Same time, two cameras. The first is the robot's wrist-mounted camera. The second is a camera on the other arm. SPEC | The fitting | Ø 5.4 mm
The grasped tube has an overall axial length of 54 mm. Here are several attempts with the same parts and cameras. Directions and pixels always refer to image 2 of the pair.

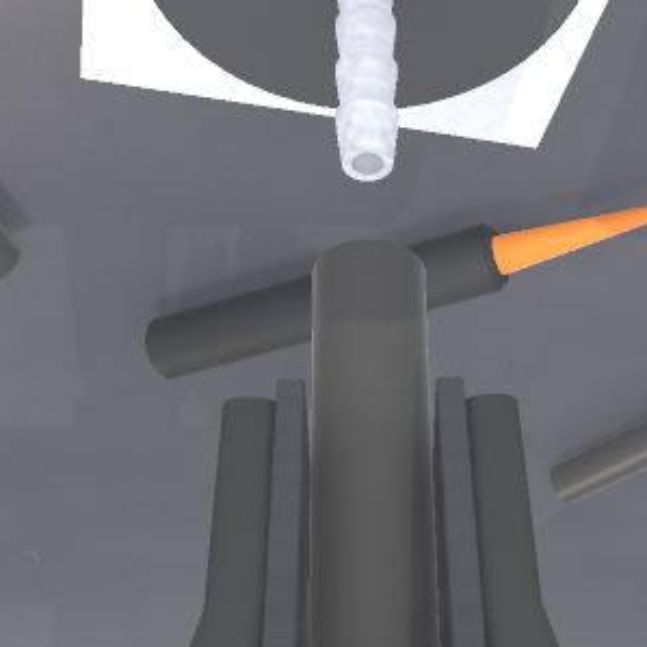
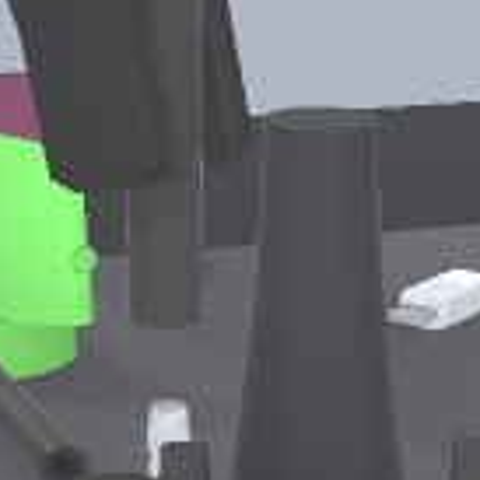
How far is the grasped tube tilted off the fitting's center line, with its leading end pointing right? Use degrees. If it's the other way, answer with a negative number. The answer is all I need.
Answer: 0.0
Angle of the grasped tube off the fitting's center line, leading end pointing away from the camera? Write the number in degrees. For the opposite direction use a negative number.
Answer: 0.0
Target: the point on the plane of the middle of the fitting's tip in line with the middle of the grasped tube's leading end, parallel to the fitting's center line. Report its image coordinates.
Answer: [168, 406]

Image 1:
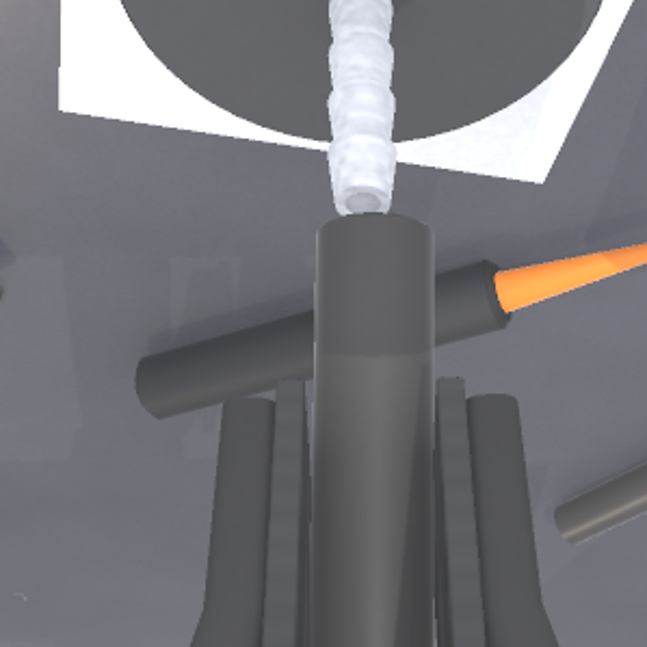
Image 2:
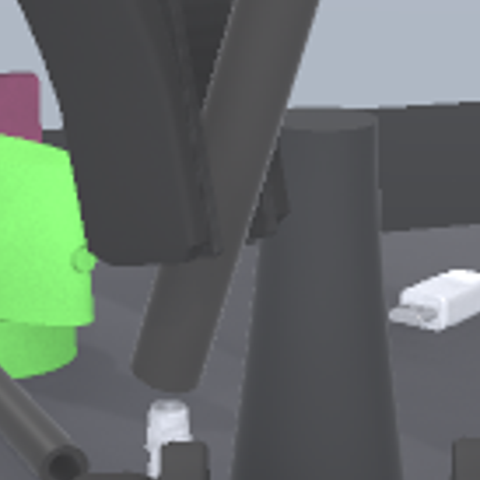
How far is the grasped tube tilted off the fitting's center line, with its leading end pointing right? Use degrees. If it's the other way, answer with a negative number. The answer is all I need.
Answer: -15.1
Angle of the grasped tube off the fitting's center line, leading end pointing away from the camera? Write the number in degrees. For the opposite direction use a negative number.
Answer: 13.5
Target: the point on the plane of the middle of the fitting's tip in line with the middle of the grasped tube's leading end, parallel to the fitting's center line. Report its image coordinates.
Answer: [165, 402]

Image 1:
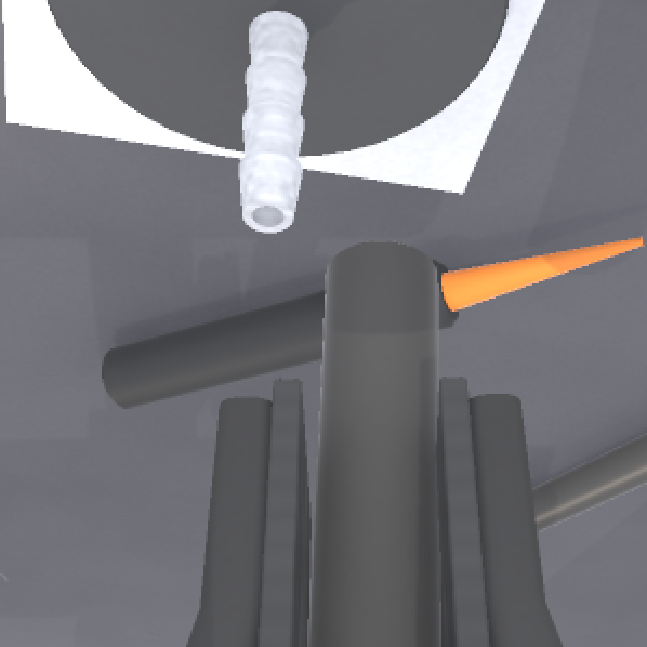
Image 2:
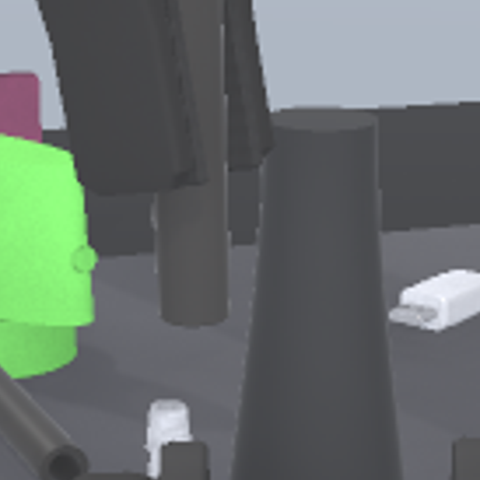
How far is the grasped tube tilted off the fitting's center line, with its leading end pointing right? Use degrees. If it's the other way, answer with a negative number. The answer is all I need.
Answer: 1.1
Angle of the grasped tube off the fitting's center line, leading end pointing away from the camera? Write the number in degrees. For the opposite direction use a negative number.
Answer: 0.3
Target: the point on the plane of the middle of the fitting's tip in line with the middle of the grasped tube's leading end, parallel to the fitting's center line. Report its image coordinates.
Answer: [195, 380]

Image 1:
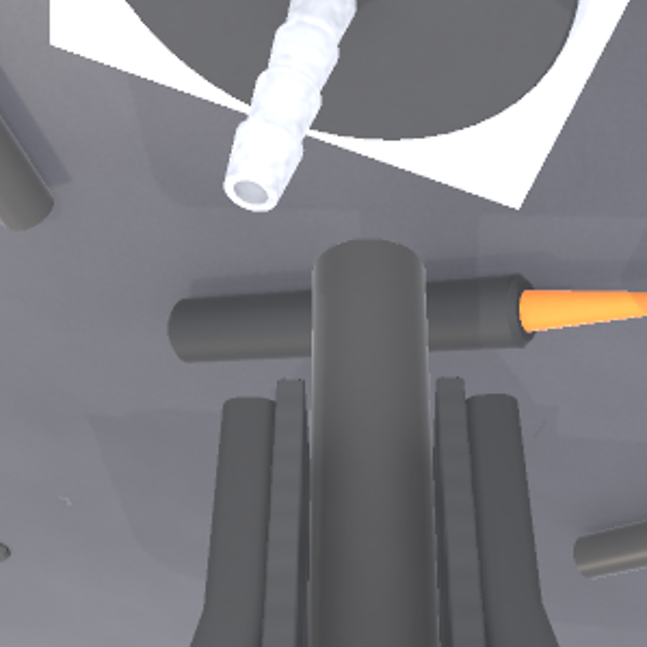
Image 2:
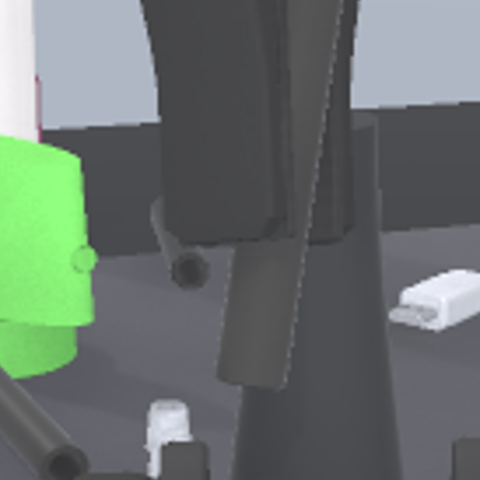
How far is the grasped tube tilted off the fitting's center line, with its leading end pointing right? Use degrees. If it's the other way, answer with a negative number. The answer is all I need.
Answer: -8.6
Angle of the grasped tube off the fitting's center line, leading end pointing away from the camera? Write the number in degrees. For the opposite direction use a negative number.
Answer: -12.1
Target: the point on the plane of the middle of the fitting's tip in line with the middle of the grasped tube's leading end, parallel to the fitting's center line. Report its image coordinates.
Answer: [249, 392]

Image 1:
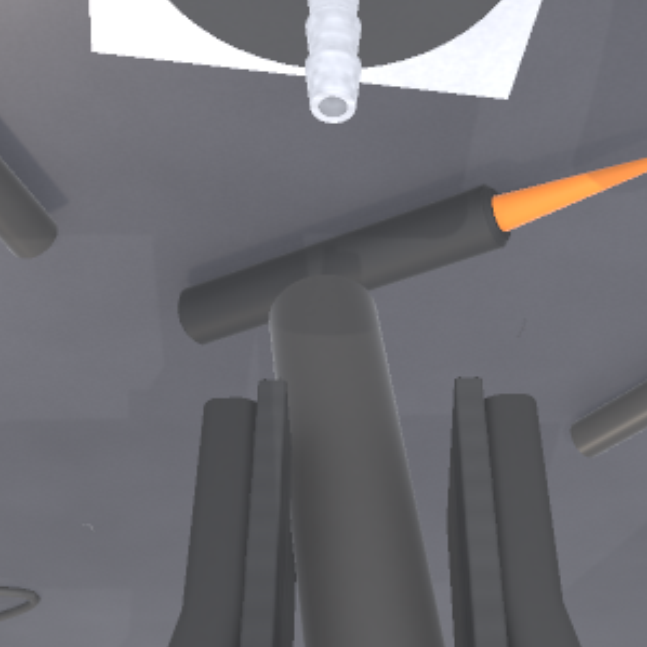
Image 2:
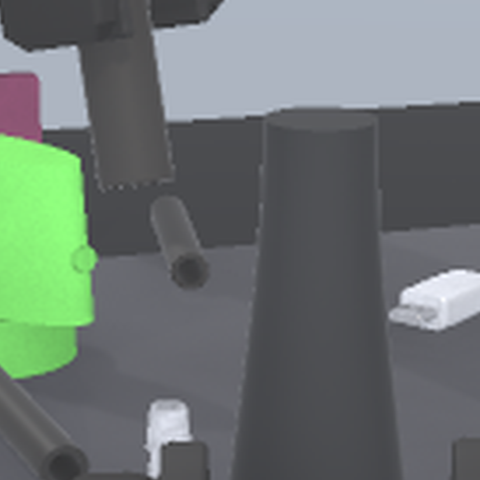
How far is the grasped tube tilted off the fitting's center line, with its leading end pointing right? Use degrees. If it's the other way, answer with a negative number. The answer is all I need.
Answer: 7.4
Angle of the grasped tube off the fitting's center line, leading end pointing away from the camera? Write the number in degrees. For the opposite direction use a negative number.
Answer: -15.5
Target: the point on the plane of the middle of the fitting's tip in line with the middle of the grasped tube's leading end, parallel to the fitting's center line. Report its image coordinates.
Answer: [142, 401]
